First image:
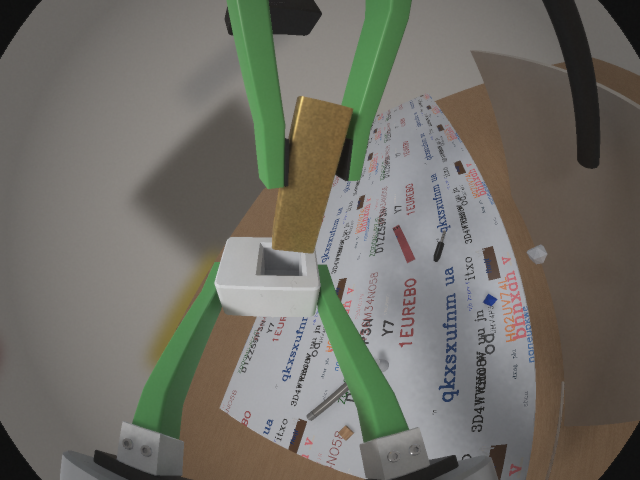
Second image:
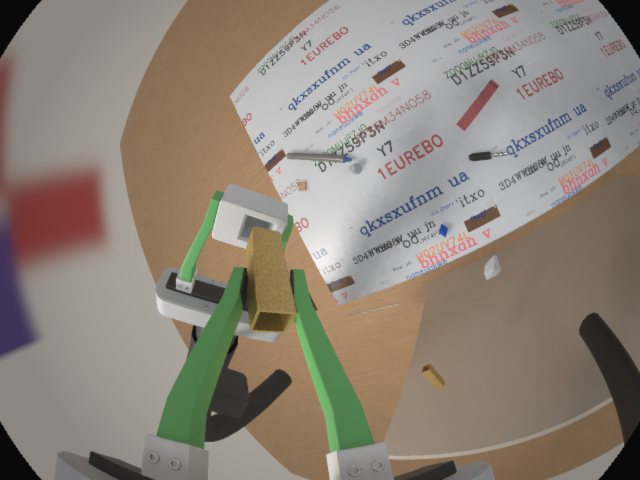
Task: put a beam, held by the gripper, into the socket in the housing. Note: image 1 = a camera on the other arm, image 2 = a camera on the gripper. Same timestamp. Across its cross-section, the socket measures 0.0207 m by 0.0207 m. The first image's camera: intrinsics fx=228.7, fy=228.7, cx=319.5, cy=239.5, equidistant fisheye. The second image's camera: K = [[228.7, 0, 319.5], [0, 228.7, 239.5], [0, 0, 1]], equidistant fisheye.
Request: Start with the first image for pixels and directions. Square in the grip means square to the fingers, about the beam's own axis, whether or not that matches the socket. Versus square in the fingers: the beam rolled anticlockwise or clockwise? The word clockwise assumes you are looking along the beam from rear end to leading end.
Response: clockwise

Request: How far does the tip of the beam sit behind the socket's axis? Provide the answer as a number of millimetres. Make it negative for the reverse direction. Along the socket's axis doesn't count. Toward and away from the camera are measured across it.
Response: +2.8

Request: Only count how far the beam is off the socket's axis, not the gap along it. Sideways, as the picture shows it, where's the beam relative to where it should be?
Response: Too far right

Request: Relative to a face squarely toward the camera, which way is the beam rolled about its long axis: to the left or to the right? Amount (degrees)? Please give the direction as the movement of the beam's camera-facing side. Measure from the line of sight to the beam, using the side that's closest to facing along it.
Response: right, 9°

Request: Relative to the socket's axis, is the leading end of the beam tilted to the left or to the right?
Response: left

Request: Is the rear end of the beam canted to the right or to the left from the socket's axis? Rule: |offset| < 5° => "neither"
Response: right

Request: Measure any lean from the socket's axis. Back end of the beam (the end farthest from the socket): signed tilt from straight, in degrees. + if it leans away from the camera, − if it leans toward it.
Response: 5°

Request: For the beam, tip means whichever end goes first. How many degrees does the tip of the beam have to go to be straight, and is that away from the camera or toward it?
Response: 5°, away from the camera
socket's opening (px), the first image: [281, 258]
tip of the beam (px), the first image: [292, 239]
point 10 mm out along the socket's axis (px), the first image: [281, 243]
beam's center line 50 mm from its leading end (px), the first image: [314, 138]
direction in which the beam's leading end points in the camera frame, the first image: [-0.23, 0.82, 0.53]
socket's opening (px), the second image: [256, 231]
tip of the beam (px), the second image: [263, 240]
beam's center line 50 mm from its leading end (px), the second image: [269, 297]
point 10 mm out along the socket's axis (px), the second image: [255, 240]
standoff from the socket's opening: 10.2 mm
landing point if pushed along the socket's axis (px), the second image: [264, 231]
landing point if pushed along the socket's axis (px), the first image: [291, 254]

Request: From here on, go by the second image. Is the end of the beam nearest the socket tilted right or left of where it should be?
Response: left
